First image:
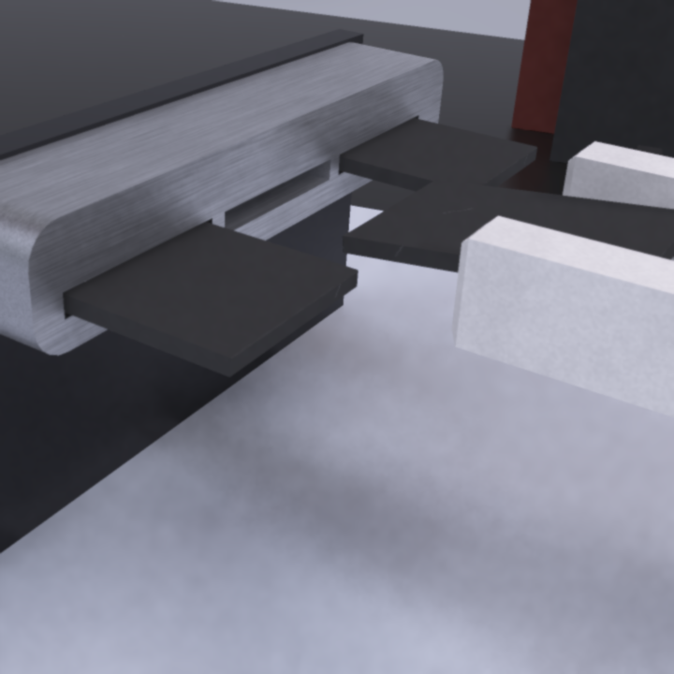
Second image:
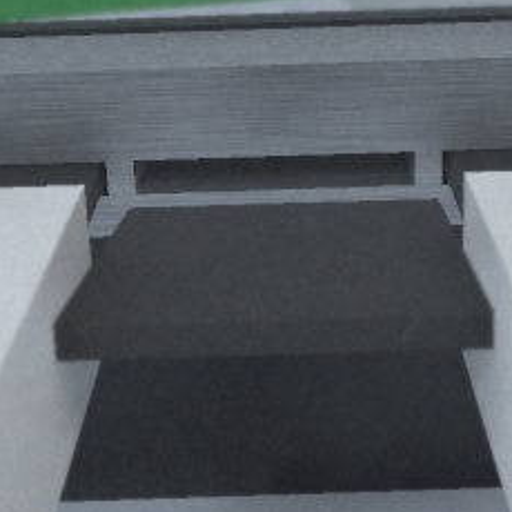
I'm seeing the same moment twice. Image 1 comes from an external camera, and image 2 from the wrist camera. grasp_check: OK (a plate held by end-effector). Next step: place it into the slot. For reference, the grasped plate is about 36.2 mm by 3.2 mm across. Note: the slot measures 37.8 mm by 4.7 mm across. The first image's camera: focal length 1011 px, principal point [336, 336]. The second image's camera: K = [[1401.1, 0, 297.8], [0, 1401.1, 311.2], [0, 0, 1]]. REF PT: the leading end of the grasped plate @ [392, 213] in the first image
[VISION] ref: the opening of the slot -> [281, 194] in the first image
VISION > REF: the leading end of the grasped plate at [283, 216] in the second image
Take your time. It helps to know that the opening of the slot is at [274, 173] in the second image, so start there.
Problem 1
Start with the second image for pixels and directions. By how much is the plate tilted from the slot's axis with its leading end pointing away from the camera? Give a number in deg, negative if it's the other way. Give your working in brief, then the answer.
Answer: If it were straight, the plate would be seen about 19° from end-on
It's seen about 11° from end-on
Its back end leans 19 - 11 = 8° closer to the camera, so its leading end points farther from the camera
So: 8
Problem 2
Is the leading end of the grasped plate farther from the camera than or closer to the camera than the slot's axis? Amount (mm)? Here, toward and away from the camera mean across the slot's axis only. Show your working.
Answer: The second image: leading end at [283, 216], slot at [274, 173]
The first image: leading end at [392, 213], slot at [281, 194]
Let g be the gap along the axis, d the offset away from the second image's camera, and s the offset to the right in the second image
s ≈ 1.2 mm
In the second image it looks 5.1 mm out along the axis: 0.29 g + 0.96 d - 0.01 s = 5.1
In the first image it looks 21.1 mm out along the axis: 0.86 g + 0.2 d + 0.47 s = 21.1
Solving: g = 24.4 mm, d = -2.0 mm
So: Closer, 2.0 mm
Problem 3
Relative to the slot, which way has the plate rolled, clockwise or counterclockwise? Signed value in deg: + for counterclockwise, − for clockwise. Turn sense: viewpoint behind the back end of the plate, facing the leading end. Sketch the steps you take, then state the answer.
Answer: Across its leading end, its midline runs from [130, 220] to [437, 211]
Matched to the slot, that would run from [130, 220] to [437, 211]
So it's rolled about 0°
So: 0
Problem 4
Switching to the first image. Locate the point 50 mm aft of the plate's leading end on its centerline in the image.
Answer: [657, 252]
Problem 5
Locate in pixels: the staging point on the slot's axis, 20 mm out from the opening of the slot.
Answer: [368, 219]
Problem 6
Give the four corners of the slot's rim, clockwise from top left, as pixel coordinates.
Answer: [224, 211], [330, 158], [329, 179], [224, 235]
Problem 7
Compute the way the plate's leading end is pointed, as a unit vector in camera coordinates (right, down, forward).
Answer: [-0.85, -0.19, 0.49]
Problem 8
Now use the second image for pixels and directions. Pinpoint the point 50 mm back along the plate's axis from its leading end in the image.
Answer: [274, 330]
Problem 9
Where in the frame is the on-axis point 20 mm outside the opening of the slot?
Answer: [273, 221]
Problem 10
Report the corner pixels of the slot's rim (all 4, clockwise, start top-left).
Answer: [132, 160], [414, 151], [414, 185], [135, 194]
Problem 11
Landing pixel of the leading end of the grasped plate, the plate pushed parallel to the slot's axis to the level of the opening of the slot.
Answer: [283, 158]
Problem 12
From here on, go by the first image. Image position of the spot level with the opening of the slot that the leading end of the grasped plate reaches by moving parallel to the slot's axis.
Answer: [285, 183]
